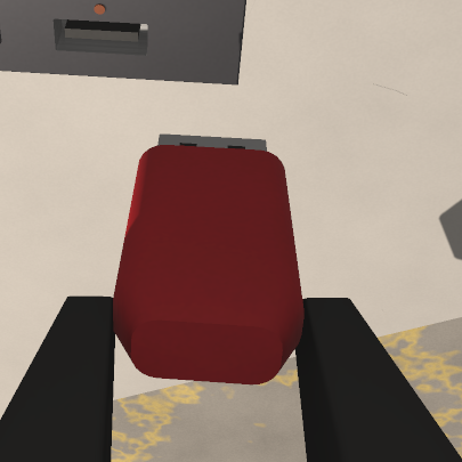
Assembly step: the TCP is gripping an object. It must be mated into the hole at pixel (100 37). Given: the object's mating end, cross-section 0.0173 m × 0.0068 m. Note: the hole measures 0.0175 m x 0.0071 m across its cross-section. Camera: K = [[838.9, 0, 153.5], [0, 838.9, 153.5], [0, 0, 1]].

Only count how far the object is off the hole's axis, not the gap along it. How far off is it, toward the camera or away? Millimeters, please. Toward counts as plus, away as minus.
-0.8 mm
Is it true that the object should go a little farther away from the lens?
No
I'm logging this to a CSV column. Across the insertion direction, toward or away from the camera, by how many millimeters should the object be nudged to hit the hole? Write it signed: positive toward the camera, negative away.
0.8
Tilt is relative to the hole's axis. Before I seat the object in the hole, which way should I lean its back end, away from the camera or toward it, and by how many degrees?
Away from the camera, by 14 degrees.
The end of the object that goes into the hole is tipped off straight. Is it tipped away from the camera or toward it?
away
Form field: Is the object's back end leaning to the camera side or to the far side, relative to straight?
The back end leans 14° to the camera side.
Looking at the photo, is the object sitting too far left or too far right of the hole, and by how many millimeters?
Too far right, 21.9 mm
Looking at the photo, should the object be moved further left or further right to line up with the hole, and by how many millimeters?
Further left, 21.9 mm
